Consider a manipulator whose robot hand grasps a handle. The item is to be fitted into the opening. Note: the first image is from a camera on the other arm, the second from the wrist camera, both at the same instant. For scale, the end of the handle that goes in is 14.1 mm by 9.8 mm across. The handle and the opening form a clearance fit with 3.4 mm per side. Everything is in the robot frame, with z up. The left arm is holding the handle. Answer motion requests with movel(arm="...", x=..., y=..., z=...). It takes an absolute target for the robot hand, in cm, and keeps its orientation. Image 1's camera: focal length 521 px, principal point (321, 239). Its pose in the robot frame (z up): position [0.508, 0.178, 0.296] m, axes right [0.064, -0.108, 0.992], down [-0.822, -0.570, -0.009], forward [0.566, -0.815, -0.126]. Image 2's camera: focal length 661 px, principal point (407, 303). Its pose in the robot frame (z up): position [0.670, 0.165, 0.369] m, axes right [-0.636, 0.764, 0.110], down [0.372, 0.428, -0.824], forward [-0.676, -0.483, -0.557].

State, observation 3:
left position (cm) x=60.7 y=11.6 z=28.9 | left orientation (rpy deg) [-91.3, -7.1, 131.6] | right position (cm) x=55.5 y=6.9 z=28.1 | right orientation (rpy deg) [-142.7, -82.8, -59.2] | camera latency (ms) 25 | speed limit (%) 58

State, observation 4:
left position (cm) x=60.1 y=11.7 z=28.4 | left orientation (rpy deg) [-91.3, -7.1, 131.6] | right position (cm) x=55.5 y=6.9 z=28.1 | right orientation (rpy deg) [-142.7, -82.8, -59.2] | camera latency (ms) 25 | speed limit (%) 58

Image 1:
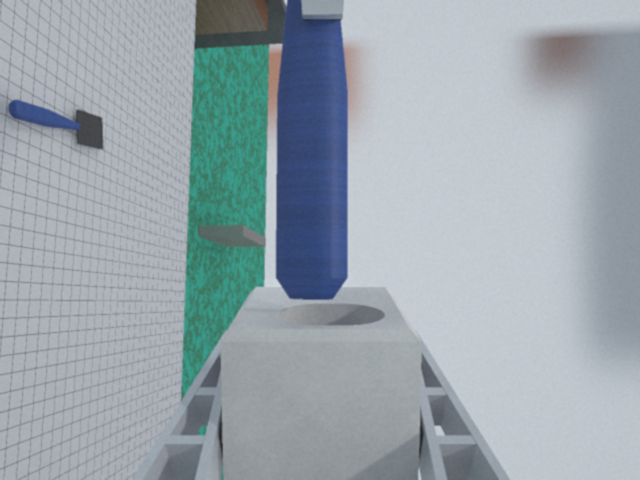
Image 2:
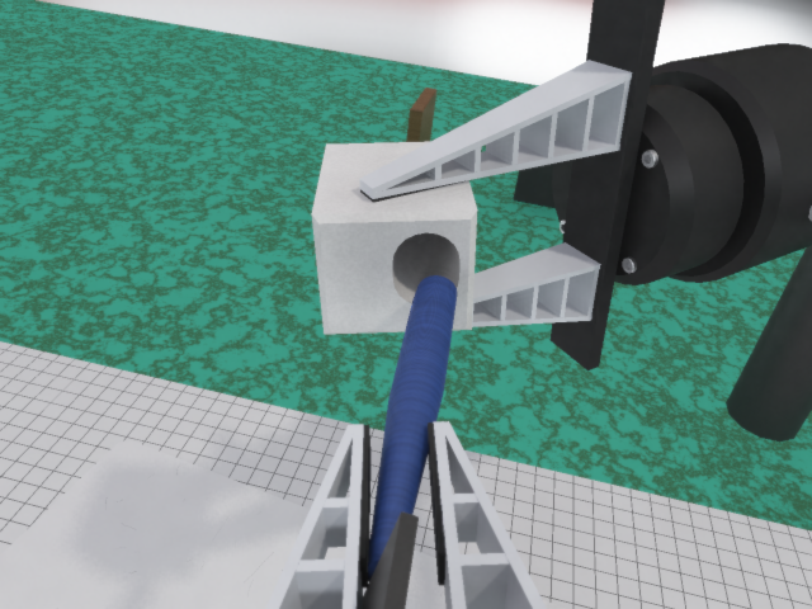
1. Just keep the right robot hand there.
movel(arm="right", x=55.5, y=6.9, z=28.1)

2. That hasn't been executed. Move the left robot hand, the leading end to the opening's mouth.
movel(arm="left", x=60.0, y=11.3, z=28.8)
